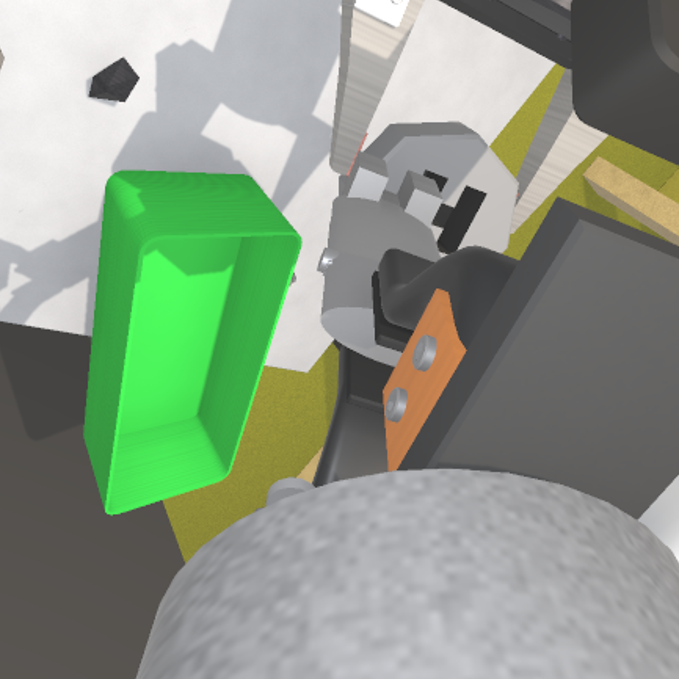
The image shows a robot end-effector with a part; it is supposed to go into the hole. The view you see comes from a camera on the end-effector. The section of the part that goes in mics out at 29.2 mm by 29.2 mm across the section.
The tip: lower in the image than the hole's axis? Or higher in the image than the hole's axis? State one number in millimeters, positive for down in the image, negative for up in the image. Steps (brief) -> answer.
Tip at (381, 200), hole at (440, 215)
Gap along the axis ≈ 11.6 mm
Pushed straight in, it lands at (373, 189)
Its miss has a component of 31.7 px up in the image
Scale that way ≈ 2.38 px/mm
Offset = 31.7 / 2.38 = 13.3 mm
Final answer: -13.3
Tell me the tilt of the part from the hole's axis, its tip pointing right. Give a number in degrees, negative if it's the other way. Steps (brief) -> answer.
Tip at (381, 200)
30 mm back along its center line: (385, 232)
If it were straight, that would be at (405, 234)
The difference has a component of 20.1 px left
At about 3.03 px/mm, that's 20.1 / 3.03 = 6.6 mm
Its rear end leans asin(6.6 / 30) = 13° that way, so its tip points right
Final answer: 13
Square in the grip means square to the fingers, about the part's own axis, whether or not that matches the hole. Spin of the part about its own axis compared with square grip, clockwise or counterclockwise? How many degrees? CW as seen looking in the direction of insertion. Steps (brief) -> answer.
Across its tip, its midline runs from (345, 187) to (415, 213)
Square in the fingers, that would run from (345, 187) to (415, 213)
So it's rolled about 0°
Final answer: 0°
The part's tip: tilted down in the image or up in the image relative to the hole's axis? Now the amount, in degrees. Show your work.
Tip at (381, 200)
30 mm back along its center line: (385, 232)
If it were straight, that would be at (405, 234)
The difference has a component of 3.4 px up in the image
At about 2.85 px/mm, that's 3.4 / 2.85 = 1.2 mm
Its rear end leans asin(1.2 / 30) = 2° that way, so its tip points down in the image
Final answer: 2° down
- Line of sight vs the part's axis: 20°
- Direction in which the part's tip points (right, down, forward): [-0.01, -0.46, 0.89]
